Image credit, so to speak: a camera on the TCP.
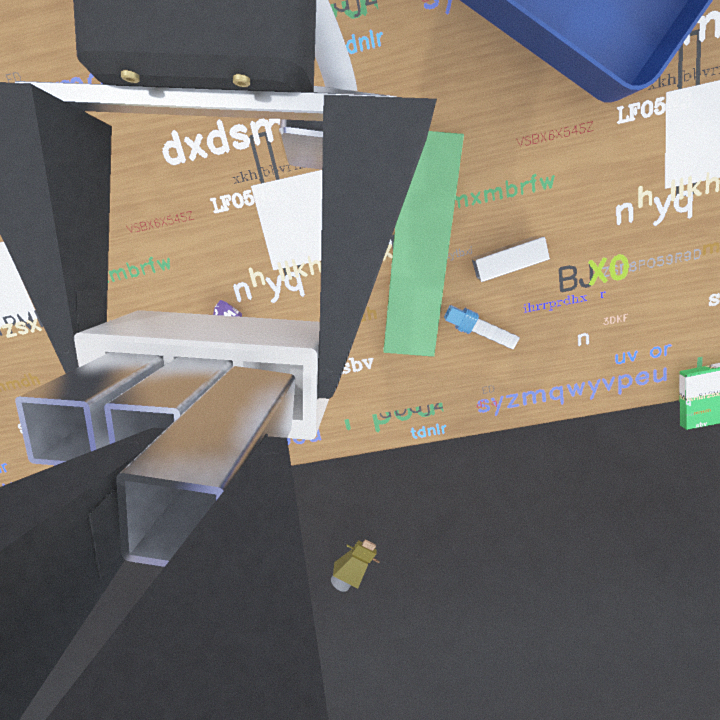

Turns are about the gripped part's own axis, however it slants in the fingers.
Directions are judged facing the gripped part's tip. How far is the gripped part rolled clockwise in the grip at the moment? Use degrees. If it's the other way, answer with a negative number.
-4.4

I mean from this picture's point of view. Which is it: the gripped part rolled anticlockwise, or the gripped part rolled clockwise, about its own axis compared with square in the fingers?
clockwise
